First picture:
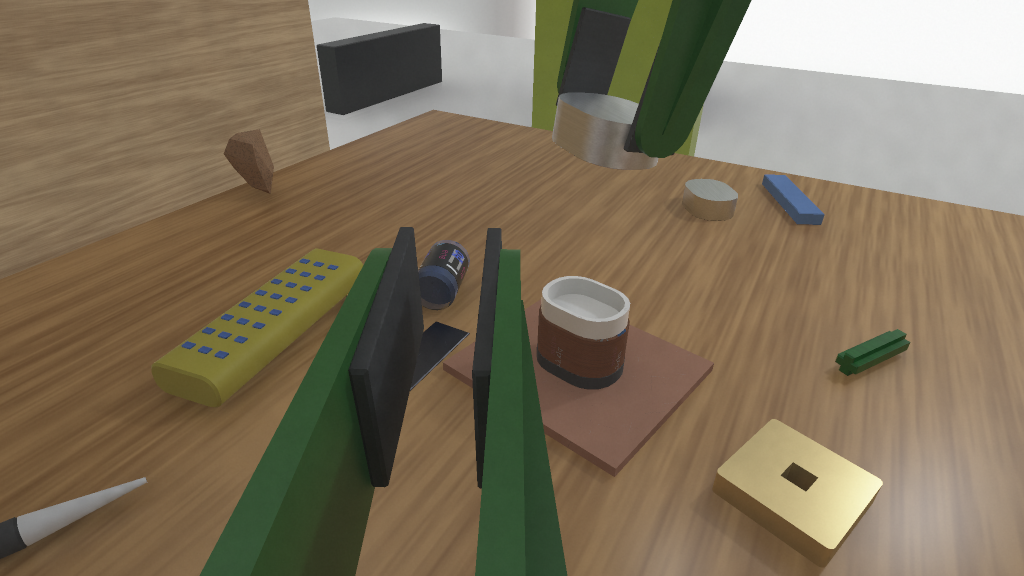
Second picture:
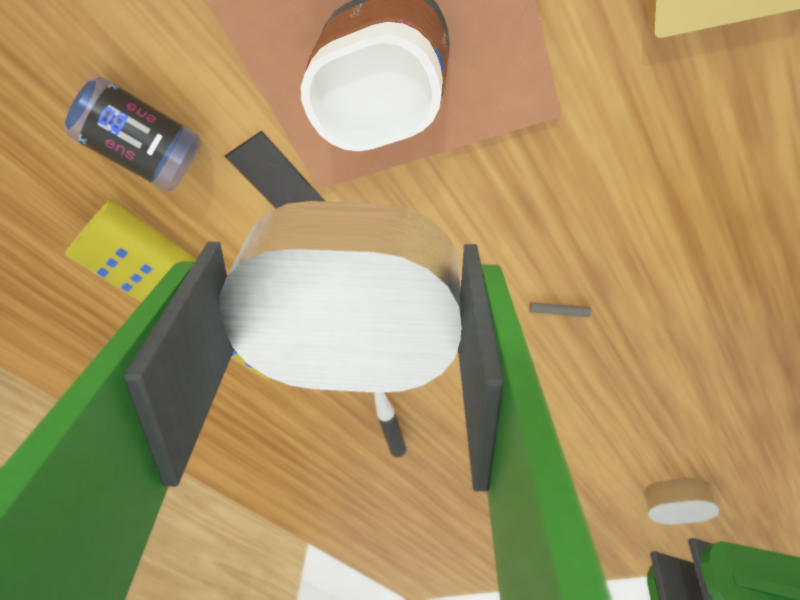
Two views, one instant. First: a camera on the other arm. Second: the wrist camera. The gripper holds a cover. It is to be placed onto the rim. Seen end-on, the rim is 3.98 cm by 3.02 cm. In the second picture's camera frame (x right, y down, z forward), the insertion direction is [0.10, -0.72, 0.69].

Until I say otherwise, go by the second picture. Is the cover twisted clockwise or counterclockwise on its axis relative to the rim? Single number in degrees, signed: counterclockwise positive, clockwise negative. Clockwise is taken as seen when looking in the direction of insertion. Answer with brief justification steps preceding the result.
Across its leading end, its midline runs from [246, 270] to [459, 279]
Matched to the rim, that would run from [260, 301] to [454, 245]
So it's rolled about 22° clockwise
So: -22

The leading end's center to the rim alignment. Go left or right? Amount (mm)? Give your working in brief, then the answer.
Leading end at [352, 274], rim at [370, 97]
Gap along the axis ≈ 69.8 mm
Pushed straight on, it lands at [390, 107]
Its miss has a component of 22.2 px right
Scale that way ≈ 3.54 px/mm
Offset = 22.2 / 3.54 = 6.3 mm
So: left, 6.3 mm

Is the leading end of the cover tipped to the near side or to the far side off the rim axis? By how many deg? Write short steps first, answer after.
If it were straight, the cover would be seen about 45° from end-on
It's seen about 38° from end-on
Its back end leans 45 - 38 = 7° to the near side, so its leading end points to the far side
So: far side, 7°

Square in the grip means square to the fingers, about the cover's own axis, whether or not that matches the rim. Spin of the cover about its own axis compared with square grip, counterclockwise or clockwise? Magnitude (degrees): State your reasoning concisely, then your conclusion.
Across its leading end, its midline runs from [246, 270] to [459, 279]
Square in the fingers, that would run from [246, 270] to [459, 279]
So it's rolled about 0°
So: 0°

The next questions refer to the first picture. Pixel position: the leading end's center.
[603, 150]

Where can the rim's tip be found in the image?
[585, 297]

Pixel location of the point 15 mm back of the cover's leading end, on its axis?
[612, 110]

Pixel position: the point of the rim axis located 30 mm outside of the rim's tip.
[591, 237]

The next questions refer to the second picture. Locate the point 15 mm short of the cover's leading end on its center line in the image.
[340, 324]

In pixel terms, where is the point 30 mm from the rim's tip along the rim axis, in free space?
[353, 154]

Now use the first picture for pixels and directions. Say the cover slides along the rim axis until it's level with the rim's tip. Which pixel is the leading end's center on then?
[587, 305]
